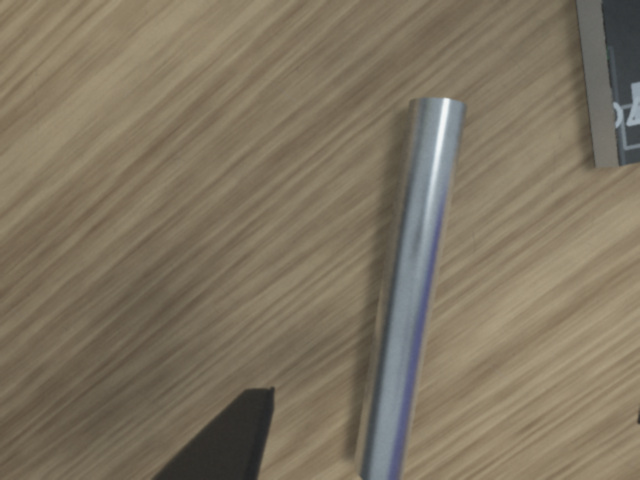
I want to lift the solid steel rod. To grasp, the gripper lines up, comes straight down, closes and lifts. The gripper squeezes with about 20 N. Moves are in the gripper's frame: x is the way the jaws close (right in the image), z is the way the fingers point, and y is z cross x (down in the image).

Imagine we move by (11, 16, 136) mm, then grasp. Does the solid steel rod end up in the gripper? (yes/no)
yes
